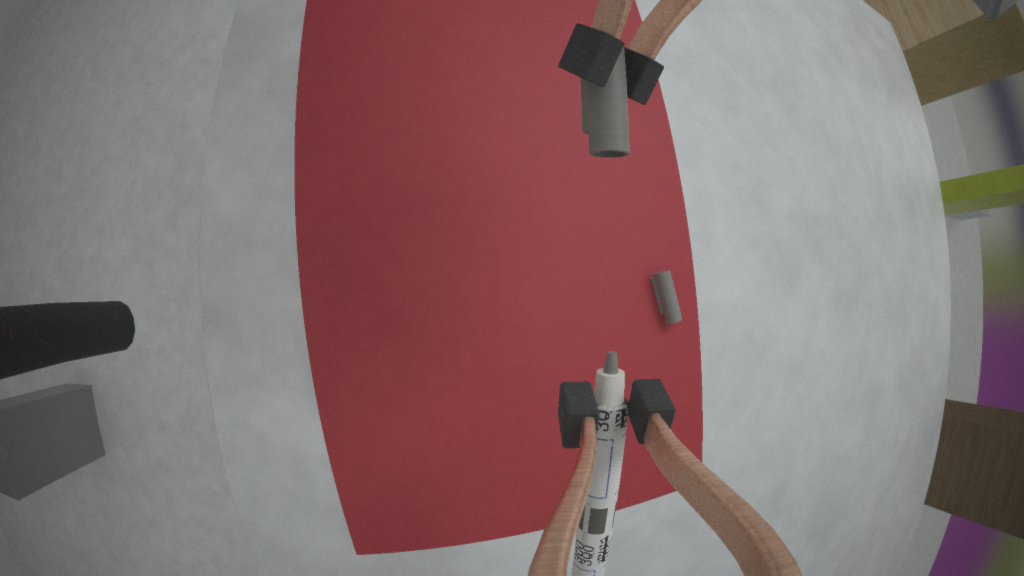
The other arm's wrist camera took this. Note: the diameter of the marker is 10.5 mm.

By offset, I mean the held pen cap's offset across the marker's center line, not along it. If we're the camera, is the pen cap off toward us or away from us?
away from us
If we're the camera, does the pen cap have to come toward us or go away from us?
toward us
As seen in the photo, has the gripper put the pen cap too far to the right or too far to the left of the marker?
It has put it too far to the left.
